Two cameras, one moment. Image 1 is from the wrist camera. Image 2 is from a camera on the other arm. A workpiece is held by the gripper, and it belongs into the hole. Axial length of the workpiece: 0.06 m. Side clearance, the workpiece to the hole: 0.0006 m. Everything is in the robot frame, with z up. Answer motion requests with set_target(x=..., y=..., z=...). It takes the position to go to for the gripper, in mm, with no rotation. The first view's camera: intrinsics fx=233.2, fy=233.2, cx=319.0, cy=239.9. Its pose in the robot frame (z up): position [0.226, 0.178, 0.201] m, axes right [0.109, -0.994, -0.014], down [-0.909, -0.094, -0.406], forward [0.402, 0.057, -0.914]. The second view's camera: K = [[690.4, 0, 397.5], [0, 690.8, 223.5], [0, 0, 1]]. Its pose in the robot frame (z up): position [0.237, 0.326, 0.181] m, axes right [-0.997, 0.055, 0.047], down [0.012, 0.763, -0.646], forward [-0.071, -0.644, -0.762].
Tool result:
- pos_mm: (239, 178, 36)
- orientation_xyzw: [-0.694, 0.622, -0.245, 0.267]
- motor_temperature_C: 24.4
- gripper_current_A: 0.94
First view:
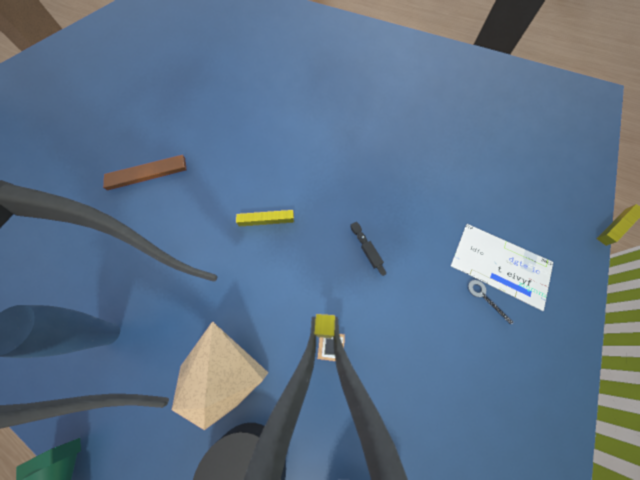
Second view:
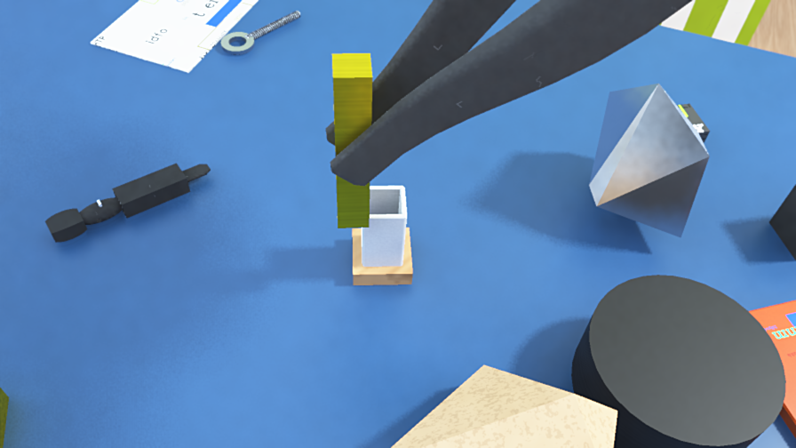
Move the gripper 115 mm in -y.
set_target(x=239, y=63, z=36)
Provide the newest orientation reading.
[-0.694, 0.622, -0.245, 0.267]
